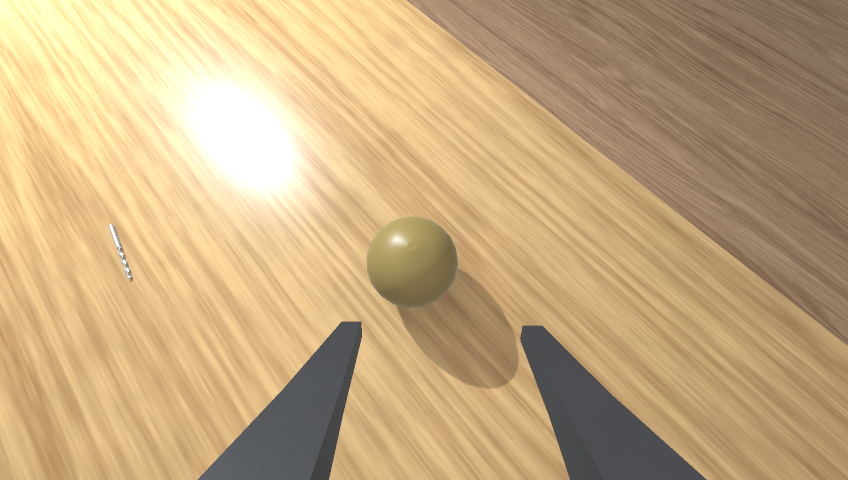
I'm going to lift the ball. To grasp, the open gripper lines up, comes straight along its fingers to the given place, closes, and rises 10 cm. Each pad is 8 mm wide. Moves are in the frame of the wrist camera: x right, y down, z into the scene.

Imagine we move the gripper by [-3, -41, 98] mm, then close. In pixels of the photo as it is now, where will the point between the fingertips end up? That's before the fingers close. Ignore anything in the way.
[430, 232]

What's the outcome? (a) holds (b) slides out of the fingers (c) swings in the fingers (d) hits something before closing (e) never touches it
b

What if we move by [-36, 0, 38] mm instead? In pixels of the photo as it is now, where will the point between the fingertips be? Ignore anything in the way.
[368, 309]

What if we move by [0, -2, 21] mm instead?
[439, 311]

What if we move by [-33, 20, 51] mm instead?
[378, 338]

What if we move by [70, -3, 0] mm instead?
[615, 321]

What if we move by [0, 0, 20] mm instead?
[439, 317]

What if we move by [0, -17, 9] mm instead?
[440, 284]

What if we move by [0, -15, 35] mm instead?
[438, 280]

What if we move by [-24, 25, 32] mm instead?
[390, 361]
